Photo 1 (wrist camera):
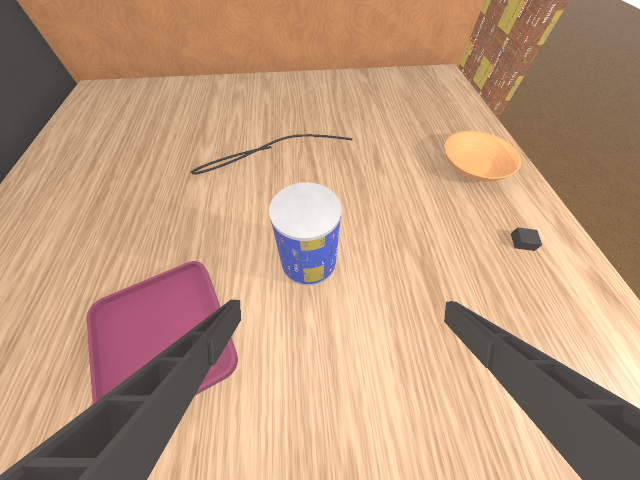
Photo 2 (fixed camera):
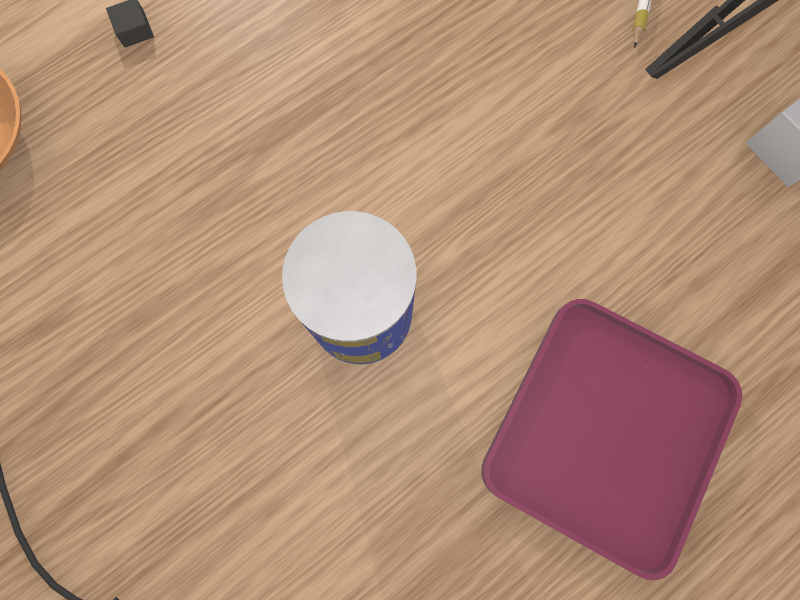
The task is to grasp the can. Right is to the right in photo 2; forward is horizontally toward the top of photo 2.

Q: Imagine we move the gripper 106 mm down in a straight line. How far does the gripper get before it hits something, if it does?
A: All the way
